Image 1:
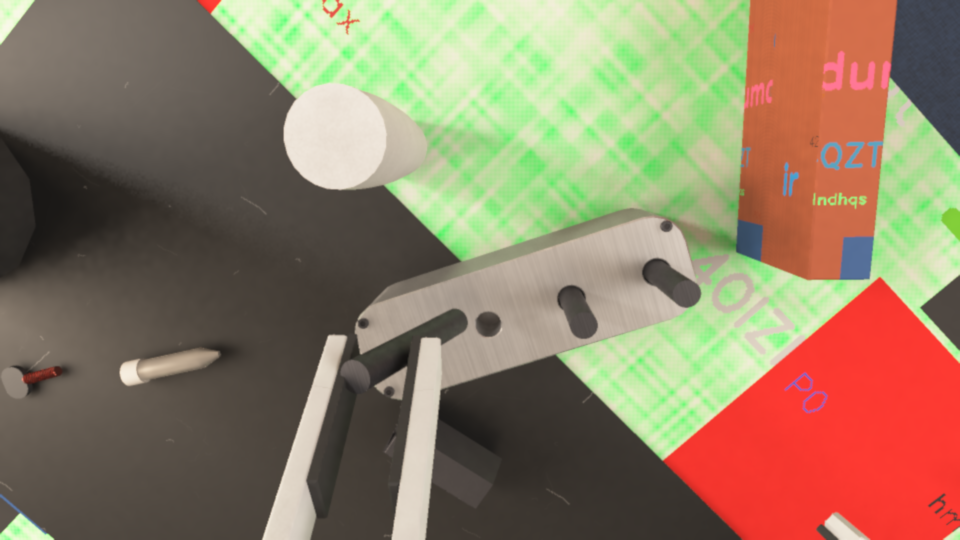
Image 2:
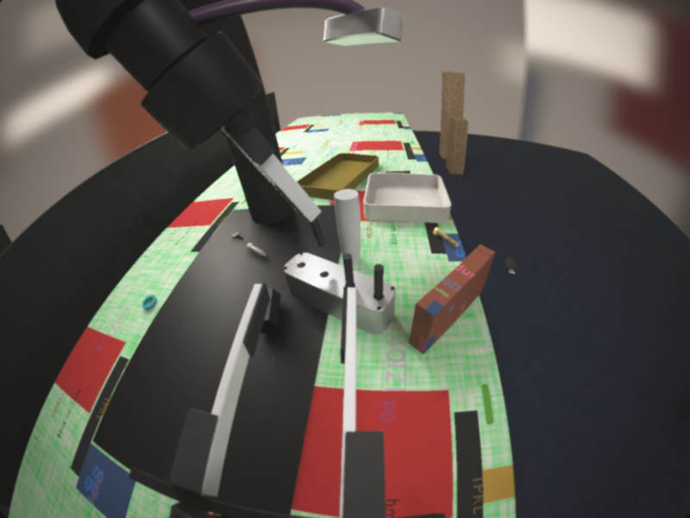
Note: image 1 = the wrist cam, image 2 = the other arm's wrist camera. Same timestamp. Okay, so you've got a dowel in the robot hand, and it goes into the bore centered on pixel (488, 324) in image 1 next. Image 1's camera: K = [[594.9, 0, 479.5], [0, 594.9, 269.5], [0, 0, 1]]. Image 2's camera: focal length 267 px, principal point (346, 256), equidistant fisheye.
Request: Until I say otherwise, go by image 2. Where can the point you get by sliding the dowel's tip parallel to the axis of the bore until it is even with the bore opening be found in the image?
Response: (325, 266)
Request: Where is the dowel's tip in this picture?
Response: (322, 245)
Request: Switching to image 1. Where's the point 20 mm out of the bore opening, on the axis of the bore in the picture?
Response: (486, 340)
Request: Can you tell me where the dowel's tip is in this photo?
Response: (456, 321)
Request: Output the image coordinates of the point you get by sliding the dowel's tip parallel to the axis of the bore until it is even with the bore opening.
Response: (462, 301)
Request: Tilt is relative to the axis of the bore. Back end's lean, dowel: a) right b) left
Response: b
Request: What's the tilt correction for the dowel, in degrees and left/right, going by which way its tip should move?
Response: 21° left
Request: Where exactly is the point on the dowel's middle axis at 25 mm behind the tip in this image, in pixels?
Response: (417, 342)
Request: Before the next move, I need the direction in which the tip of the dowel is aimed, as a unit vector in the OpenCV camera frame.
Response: [0.40, -0.17, 0.90]
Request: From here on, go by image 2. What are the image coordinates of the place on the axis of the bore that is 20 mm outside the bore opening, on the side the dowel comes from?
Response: (321, 259)
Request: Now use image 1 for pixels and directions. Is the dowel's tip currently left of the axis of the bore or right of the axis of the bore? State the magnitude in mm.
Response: left, 9.5 mm
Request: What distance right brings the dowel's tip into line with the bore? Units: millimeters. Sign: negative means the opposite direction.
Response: 9.5
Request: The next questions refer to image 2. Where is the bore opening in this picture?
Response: (324, 274)
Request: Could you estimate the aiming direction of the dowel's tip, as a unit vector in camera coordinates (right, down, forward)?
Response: [0.30, 0.88, 0.36]
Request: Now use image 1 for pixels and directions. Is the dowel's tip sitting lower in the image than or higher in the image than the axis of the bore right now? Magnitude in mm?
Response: higher, 8.8 mm
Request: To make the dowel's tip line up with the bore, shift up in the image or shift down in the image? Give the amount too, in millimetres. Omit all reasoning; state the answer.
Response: down, 8.8 mm
